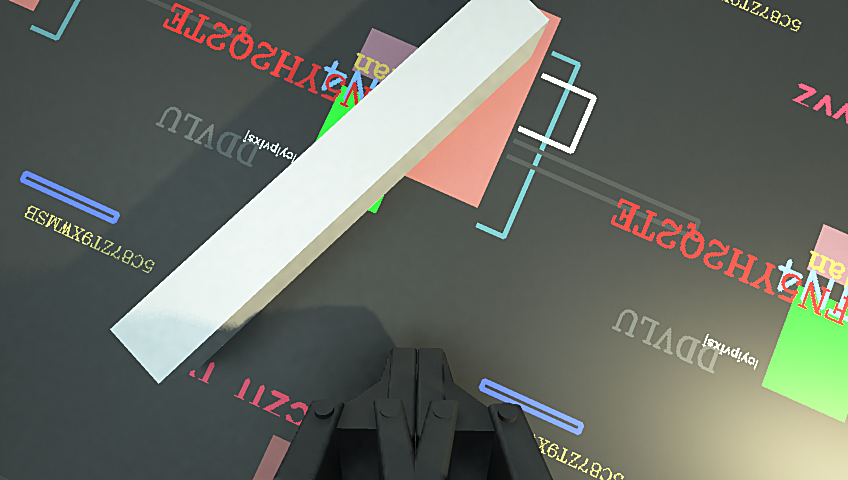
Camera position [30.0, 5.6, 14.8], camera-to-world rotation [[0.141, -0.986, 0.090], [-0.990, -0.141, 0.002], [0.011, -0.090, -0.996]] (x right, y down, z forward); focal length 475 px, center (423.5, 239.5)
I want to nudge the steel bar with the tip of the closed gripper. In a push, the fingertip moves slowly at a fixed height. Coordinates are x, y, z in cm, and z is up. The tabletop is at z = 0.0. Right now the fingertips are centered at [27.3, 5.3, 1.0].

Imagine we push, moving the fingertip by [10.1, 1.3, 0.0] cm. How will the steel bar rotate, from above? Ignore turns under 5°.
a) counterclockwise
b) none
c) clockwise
a

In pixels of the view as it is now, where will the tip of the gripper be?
[420, 36]

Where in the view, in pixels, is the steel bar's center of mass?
[343, 178]
